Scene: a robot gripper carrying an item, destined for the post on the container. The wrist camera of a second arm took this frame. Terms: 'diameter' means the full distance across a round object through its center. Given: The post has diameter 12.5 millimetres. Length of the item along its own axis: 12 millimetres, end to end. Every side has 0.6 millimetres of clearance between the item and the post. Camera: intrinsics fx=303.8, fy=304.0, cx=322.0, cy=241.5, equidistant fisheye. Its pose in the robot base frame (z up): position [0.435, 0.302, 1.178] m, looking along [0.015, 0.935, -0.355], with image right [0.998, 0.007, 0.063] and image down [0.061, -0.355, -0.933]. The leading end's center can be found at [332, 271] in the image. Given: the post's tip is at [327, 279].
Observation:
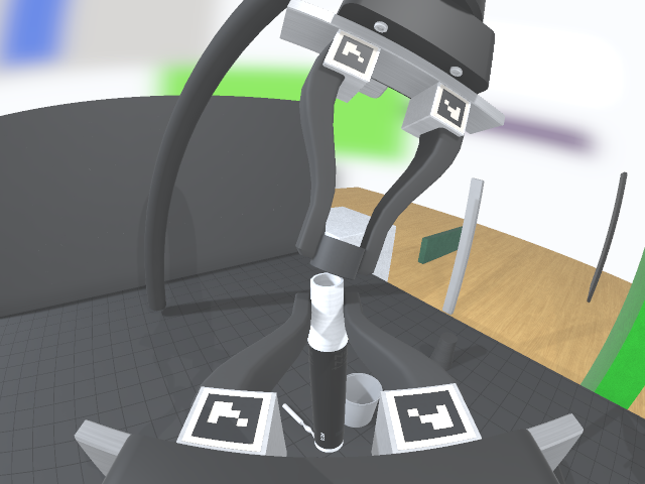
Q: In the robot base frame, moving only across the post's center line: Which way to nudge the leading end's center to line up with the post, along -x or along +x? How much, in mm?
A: 1.8 mm -x
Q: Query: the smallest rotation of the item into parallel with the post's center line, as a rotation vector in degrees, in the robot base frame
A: [18, -21, 2]
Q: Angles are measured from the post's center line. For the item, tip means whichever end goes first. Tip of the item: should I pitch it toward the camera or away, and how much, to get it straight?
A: Away, 19°
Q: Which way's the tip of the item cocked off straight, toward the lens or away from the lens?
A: Toward
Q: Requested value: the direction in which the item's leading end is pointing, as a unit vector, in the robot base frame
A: [-0.27, -0.32, -0.91]
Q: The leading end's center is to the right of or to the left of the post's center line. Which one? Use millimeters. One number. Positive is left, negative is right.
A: -1.9
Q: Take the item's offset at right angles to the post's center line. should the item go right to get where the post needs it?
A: no
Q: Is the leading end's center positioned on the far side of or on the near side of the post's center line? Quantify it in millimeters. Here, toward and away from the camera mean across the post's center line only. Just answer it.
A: 1.6 mm to the near side
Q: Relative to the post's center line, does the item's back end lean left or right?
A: Right
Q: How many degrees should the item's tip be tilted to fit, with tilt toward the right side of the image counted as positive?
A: 20°
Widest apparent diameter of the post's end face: 33 px
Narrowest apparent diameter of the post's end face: 15 px
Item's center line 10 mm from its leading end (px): [341, 245]
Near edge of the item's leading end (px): [335, 275]
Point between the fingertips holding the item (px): [333, 264]
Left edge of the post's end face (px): [310, 280]
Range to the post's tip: 11.4 cm
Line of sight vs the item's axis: 84°
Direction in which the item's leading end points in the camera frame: [-0.33, 0.94, 0.02]
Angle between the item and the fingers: 0°
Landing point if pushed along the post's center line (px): [332, 281]
